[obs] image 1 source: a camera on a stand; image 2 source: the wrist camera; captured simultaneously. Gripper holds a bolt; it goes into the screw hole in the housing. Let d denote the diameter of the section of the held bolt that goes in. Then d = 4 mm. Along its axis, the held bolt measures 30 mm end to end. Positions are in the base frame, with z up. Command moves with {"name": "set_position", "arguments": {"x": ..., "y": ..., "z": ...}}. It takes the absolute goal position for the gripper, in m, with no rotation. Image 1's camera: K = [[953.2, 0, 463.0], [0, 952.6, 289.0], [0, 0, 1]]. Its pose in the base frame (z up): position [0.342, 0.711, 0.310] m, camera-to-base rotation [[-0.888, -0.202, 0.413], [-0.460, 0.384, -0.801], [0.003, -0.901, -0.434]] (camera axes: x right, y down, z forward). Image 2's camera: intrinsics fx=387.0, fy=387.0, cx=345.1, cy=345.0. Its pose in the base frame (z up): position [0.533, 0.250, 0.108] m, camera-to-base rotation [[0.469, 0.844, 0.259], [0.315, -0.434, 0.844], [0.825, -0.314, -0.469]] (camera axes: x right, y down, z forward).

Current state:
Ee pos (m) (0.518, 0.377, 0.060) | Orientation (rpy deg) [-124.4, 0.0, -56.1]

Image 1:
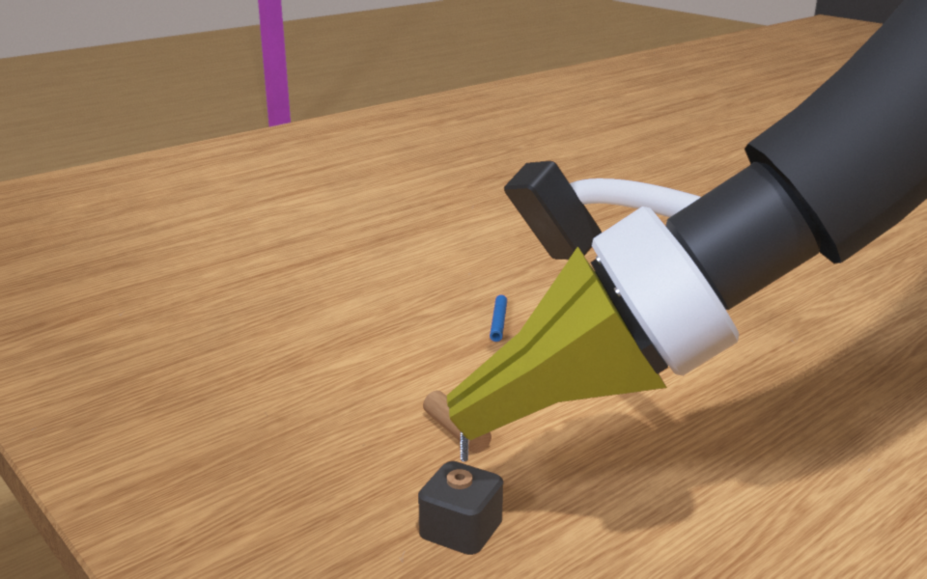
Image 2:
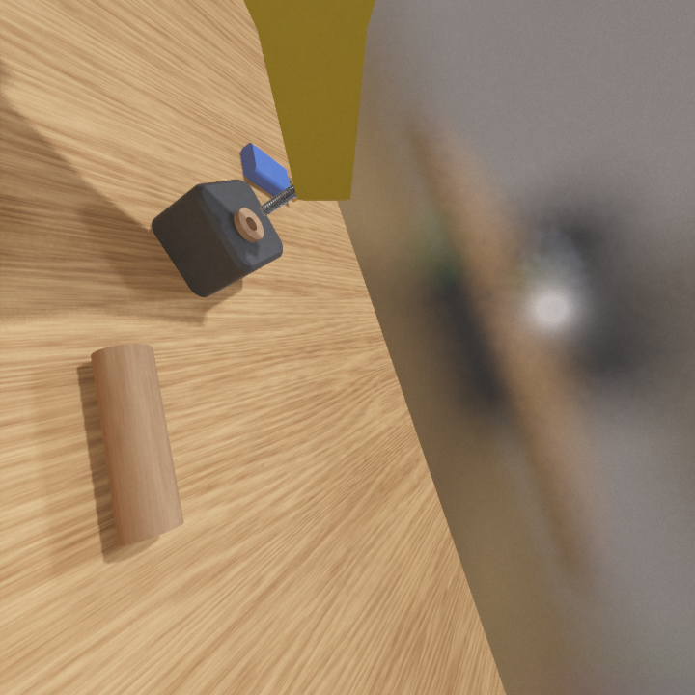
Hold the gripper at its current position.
{"name": "set_position", "arguments": {"x": 0.518, "y": 0.377, "z": 0.060}}

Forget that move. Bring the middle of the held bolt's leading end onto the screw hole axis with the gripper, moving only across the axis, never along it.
{"name": "set_position", "arguments": {"x": 0.519, "y": 0.380, "z": 0.060}}
